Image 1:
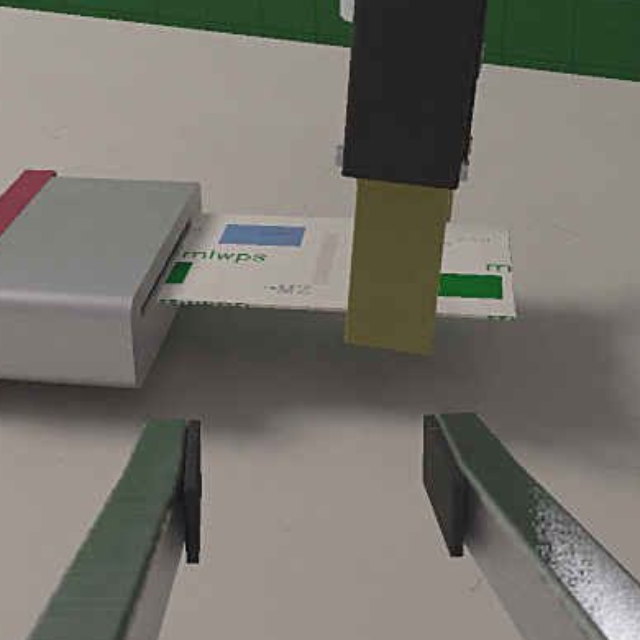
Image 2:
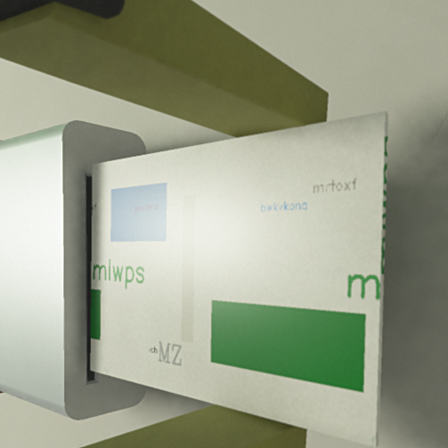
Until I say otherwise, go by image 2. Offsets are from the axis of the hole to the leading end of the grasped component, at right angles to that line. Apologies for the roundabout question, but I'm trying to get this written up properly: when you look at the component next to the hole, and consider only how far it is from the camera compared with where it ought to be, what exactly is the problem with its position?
It's too close to the camera
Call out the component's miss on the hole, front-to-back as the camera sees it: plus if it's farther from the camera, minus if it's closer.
-1.4 mm
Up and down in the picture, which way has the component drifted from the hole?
Up
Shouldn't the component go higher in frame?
No
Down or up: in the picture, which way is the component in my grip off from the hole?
up
